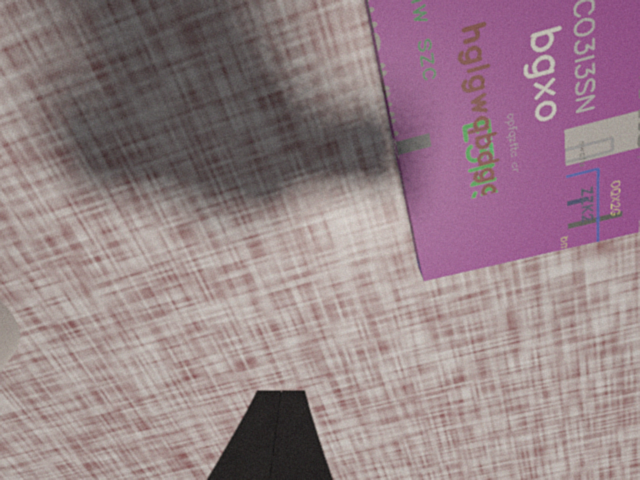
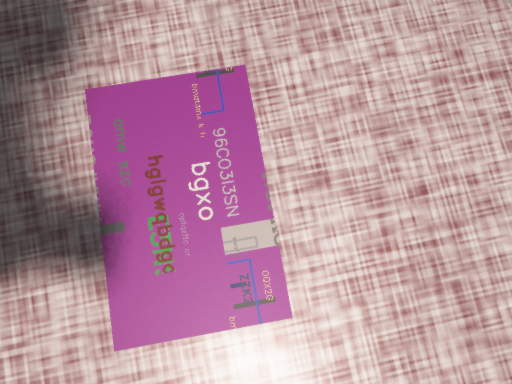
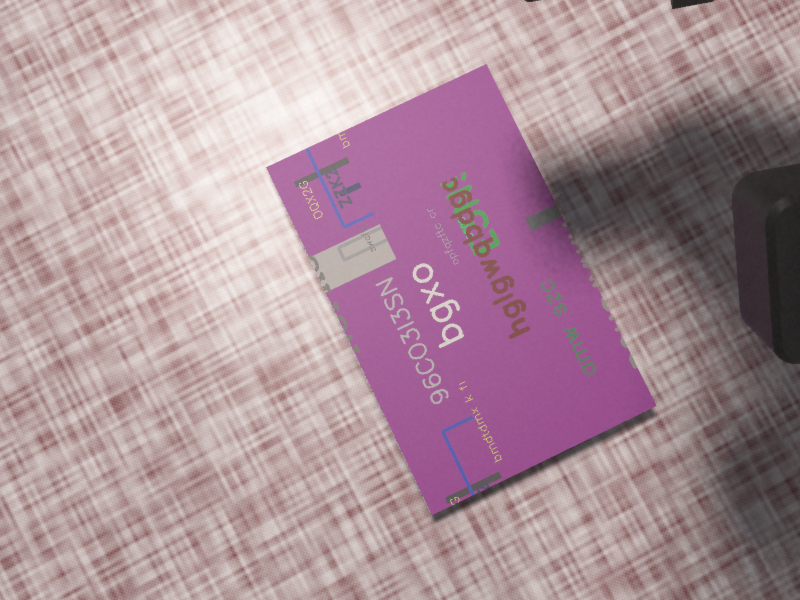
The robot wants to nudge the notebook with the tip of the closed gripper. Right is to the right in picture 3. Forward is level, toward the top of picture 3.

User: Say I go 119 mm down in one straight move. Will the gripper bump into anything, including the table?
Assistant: Yes.
